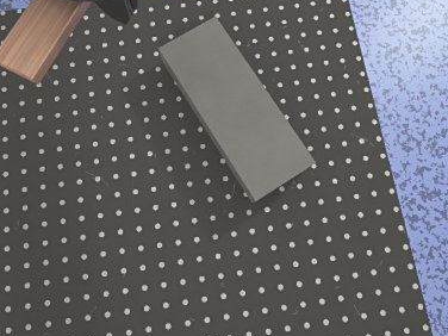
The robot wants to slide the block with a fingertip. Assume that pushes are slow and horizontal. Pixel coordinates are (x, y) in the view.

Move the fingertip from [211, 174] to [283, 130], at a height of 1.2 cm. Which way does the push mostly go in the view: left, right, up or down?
right

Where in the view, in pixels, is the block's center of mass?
[233, 109]

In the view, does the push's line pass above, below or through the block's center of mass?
Below it

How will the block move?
It slides, and turns counterclockwise by about 40° (seen from above).
